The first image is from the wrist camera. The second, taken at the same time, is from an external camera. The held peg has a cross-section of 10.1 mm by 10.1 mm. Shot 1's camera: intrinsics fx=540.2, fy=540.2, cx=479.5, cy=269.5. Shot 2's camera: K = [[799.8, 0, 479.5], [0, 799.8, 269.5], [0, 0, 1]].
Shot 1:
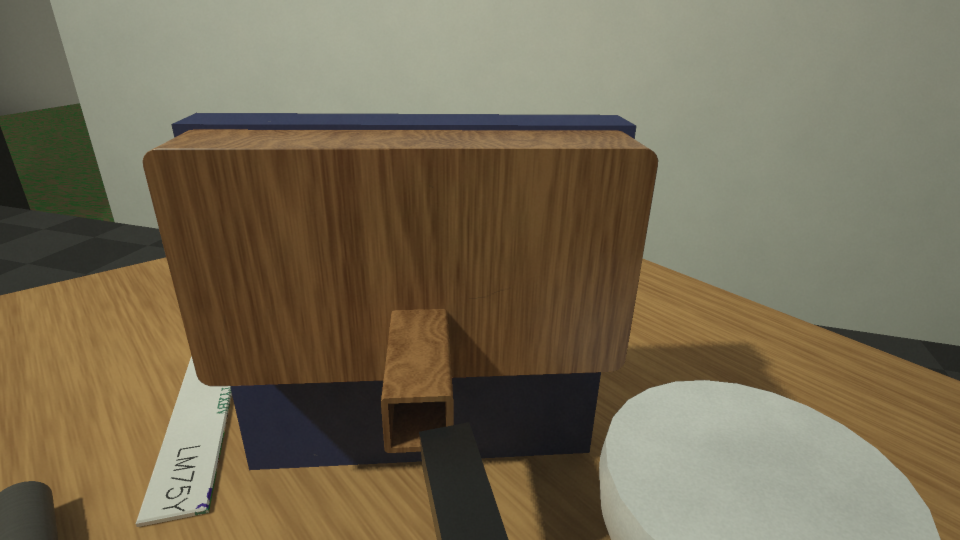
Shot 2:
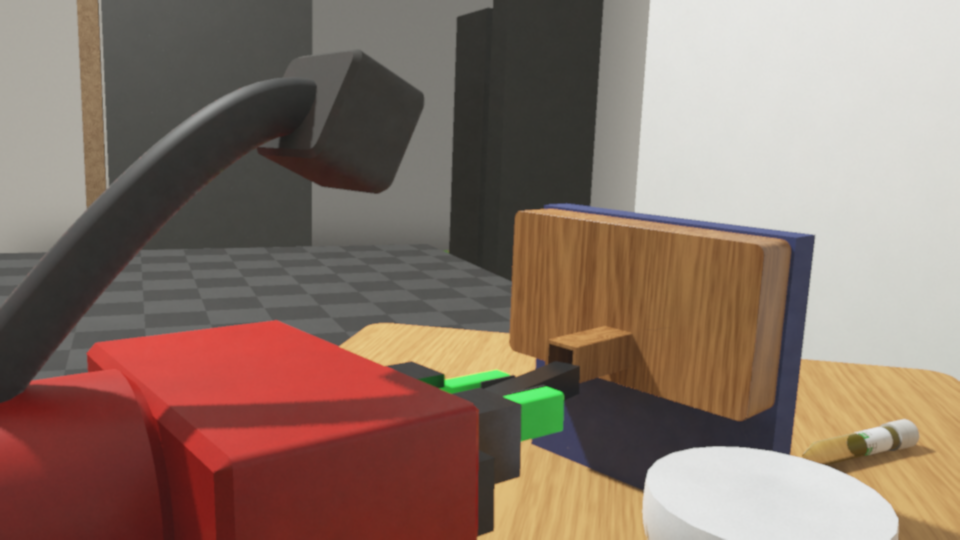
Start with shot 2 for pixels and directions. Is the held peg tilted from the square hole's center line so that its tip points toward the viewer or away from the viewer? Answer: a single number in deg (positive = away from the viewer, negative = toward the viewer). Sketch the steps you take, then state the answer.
Tip at (567, 377)
10 mm back along its center line: (552, 383)
If it were straight, that would be at (548, 382)
The difference has a component of 3.0 px toward the viewer
At about 2.11 px/mm, that's 3.0 / 2.11 = 1.4 mm
Its tail end leans asin(1.4 / 10) = 8° that way, so its tip points away from the viewer
Answer: 8

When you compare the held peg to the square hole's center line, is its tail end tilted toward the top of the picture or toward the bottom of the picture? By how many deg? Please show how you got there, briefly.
Tip at (567, 377)
10 mm back along its center line: (552, 383)
If it were straight, that would be at (548, 382)
The difference has a component of 1.8 px toward the bottom of the picture
At about 2.91 px/mm, that's 1.8 / 2.91 = 0.6 mm
Its tail end leans asin(0.6 / 10) = 3° that way, so its tip points toward the top of the picture
Answer: down, 3 degrees

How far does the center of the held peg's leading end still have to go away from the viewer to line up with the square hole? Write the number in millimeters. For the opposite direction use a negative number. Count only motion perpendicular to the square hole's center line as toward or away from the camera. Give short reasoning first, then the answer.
Shot 2: tip at (567, 377), square hole at (560, 362)
Shot 1: tip at (445, 446), square hole at (418, 425)
Let g be the gap along the axis, d the offset away from shot 2's camera, and s the offset downward in shot 2
s ≈ 5.9 mm
In shot 2 it looks -1.0 mm out along the axis: 0.67 g + 0.74 d - 0.01 s = -1.0
In shot 1 it looks 5.6 mm across the axis (right is positive): -0.88 d + 0.48 s = 5.6
Solving: g = 2.1 mm, d = -3.1 mm
Answer: 3.1

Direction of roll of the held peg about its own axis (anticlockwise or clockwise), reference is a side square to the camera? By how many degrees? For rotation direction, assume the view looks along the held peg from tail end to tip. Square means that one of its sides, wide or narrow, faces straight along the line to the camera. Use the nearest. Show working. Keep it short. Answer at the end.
Across its tip, its midline runs from (567, 391) to (567, 363)
Square to the camera, that would run from (573, 390) to (561, 364)
So it's rolled about 29° clockwise
Answer: clockwise, 29 degrees

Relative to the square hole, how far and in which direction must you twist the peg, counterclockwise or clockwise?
Twist it 3° clockwise.

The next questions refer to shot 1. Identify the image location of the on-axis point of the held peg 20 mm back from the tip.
(467, 529)

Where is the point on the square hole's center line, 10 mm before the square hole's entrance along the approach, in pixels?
(417, 462)

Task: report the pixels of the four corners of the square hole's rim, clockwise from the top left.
(387, 403), (446, 401), (447, 445), (390, 448)

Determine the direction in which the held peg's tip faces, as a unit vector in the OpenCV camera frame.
[-0.24, -0.42, 0.87]

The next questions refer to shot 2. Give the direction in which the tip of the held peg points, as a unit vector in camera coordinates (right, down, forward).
[0.60, -0.11, 0.79]

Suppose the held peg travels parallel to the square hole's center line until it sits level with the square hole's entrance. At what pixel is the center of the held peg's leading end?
(571, 376)

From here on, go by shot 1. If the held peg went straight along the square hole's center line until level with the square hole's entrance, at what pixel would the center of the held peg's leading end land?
(445, 438)
